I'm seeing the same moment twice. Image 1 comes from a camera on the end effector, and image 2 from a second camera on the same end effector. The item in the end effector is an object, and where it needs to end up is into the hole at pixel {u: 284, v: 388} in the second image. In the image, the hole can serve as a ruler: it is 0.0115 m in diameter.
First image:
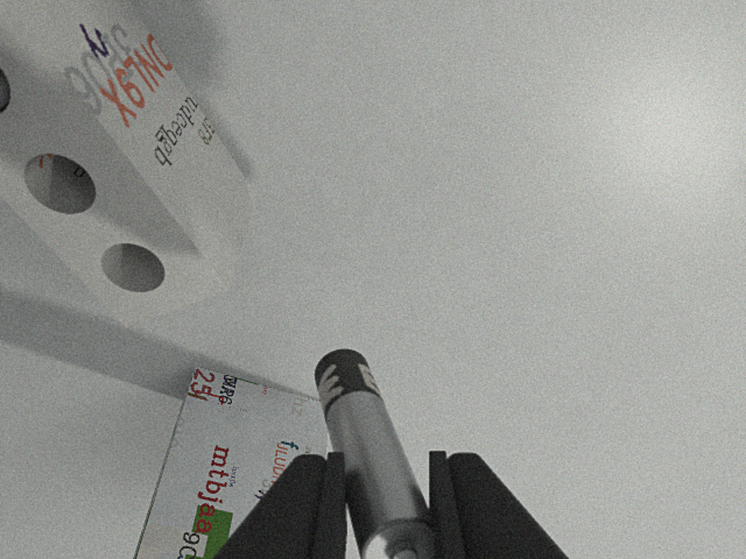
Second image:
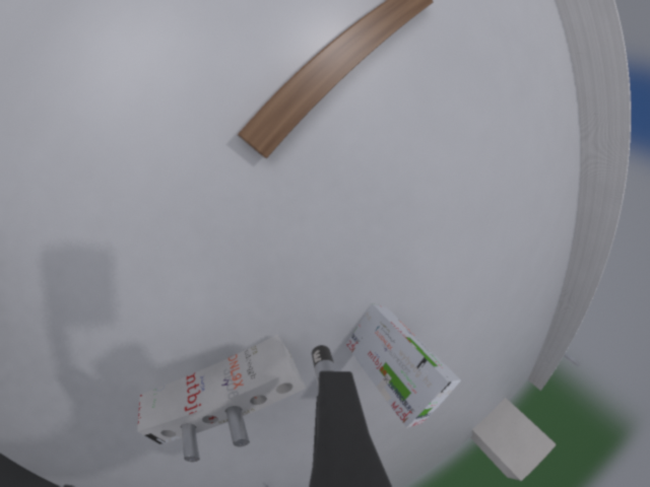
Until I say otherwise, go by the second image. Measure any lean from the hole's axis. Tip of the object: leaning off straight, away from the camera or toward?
Away
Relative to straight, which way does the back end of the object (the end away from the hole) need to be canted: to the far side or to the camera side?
Far side
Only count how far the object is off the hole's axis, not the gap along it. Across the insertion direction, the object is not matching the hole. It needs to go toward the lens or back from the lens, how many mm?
Back from the lens, 31.1 mm.
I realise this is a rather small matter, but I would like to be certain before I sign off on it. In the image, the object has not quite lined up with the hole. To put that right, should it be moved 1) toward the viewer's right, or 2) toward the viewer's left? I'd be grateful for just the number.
2
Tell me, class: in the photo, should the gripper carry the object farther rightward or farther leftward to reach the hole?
It should carry it farther leftward.
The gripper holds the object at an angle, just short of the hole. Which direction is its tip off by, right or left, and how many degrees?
Right, 11 degrees
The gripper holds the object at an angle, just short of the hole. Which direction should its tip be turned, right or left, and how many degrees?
Left, 11 degrees
